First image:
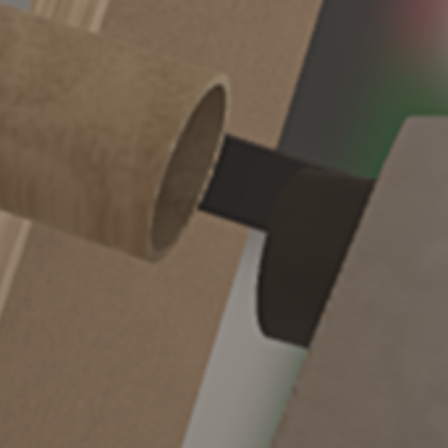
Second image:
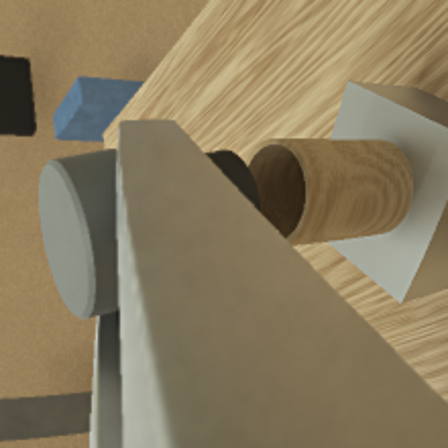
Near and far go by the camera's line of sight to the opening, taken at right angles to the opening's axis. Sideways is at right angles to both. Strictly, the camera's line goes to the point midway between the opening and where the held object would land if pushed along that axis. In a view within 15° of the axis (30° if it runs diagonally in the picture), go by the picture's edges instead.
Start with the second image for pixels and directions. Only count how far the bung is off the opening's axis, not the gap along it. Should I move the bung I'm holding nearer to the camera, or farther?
I should move it farther.

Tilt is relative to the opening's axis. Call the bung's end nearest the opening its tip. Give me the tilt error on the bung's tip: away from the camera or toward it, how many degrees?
Toward the camera, 4.9°

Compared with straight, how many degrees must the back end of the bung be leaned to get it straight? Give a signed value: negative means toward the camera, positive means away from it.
-4.9°

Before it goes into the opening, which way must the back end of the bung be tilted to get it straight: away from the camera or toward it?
The back end must be tilted 4.9° toward the camera.

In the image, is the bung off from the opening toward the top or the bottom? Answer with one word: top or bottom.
bottom

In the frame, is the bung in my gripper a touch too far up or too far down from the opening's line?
down

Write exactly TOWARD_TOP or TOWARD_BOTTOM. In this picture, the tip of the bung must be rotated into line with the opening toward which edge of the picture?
TOWARD_BOTTOM

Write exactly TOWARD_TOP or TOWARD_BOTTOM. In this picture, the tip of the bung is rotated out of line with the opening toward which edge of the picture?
TOWARD_TOP
